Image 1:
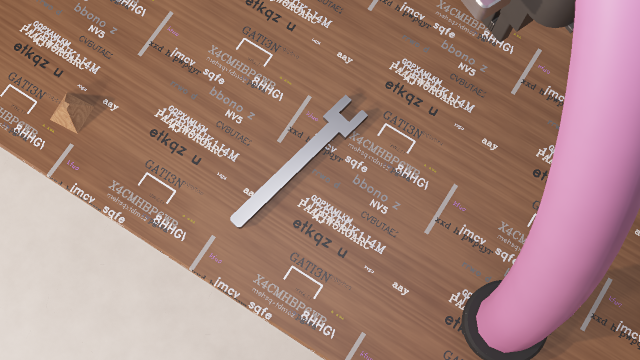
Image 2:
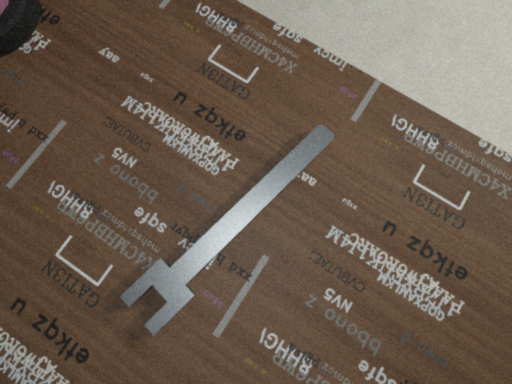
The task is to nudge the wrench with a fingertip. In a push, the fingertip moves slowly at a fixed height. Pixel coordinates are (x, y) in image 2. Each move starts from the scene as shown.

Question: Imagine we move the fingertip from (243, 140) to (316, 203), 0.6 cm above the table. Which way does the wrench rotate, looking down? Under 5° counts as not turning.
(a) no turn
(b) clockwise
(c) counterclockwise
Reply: b

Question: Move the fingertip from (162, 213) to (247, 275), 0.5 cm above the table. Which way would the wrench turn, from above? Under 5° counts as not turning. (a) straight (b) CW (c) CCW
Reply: c

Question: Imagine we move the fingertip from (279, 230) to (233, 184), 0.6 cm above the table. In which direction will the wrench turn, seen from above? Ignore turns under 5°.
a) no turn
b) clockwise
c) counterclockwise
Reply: c

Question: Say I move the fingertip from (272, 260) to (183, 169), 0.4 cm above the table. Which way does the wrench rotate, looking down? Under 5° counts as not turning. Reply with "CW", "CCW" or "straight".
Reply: CCW

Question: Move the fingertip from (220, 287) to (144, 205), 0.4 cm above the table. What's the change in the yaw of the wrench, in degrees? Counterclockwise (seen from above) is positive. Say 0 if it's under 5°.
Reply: -40

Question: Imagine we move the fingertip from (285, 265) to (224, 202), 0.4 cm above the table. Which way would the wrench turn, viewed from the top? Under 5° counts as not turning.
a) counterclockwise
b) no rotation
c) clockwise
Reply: a
